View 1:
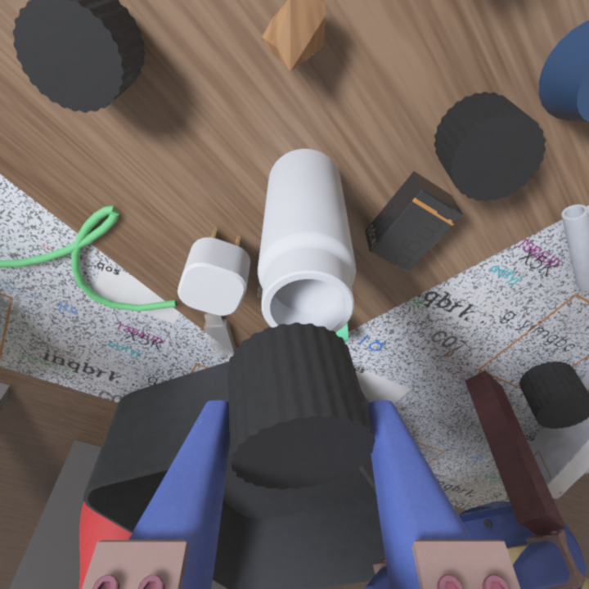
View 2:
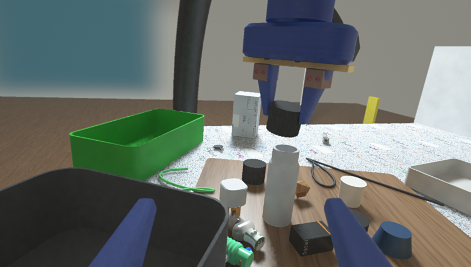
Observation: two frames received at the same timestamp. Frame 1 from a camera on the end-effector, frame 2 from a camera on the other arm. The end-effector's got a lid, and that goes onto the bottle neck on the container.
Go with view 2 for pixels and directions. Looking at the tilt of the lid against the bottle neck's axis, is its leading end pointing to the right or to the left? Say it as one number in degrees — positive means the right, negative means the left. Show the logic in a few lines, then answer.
Leading end at x=282, y=130
20 mm back along its center line: x=286, y=113
If it were straight, that would be at x=284, y=112
The difference has a component of 1.9 px to the right
At about 0.95 px/mm, that's 1.9 / 0.95 = 2.0 mm
Its back end leans asin(2.0 / 20) = 6° that way, so its leading end points to the left
Final answer: -6
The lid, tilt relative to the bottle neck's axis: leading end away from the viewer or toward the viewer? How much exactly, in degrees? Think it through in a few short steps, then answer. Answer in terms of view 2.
If it were straight, the lid would be seen about 75° from end-on
It's seen about 69° from end-on
Its back end leans 75 - 69 = 6° toward the viewer, so its leading end points away from the viewer
Final answer: 6° away
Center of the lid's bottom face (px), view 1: x=289, y=365
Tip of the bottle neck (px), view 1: x=307, y=308
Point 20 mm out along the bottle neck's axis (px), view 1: x=308, y=355
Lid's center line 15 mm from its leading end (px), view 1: x=296, y=408
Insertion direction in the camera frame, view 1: [0.00, -0.64, 0.77]
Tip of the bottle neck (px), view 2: x=286, y=148
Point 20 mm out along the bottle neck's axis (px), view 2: x=288, y=130
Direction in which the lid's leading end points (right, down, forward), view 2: [-0.15, 0.90, 0.41]
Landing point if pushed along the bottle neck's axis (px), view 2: x=279, y=147
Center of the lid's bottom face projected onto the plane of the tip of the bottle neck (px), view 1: x=290, y=319
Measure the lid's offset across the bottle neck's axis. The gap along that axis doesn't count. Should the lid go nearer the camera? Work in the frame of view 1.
Yes
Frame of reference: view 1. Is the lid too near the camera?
No
